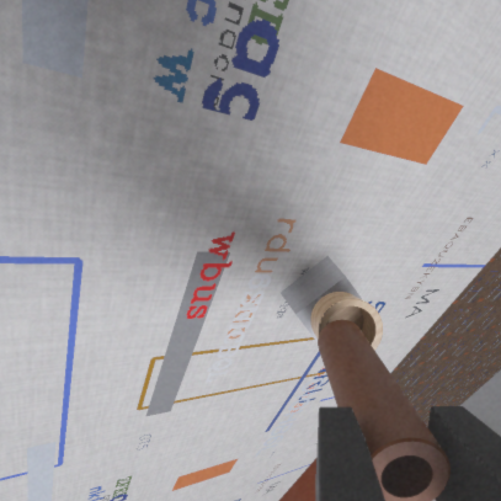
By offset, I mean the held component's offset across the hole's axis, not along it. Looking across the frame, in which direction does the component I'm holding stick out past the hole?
To the left.
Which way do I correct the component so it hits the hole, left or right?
right
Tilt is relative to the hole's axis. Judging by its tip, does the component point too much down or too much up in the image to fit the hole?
up
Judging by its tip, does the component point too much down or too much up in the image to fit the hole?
up
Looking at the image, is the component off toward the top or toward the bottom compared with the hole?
It's off toward the bottom of the image.
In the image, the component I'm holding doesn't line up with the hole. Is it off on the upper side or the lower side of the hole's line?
lower
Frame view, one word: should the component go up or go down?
up
